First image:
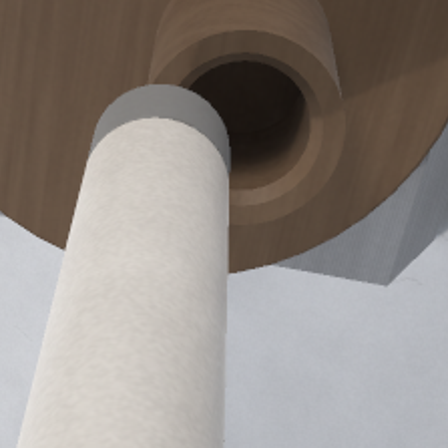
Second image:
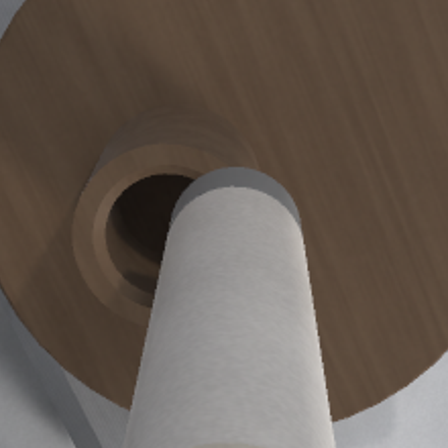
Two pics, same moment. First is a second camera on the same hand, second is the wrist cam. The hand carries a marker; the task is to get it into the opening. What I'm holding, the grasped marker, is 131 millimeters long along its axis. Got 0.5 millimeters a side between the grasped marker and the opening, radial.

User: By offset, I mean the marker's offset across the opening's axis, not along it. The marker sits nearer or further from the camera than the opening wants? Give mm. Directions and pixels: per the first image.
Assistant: Nearer, 1.4 mm.
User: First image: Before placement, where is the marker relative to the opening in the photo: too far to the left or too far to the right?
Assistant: It's too far to the left.
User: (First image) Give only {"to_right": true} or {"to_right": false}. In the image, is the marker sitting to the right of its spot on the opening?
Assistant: {"to_right": false}
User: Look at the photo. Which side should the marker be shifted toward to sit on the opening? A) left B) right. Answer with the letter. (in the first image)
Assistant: B
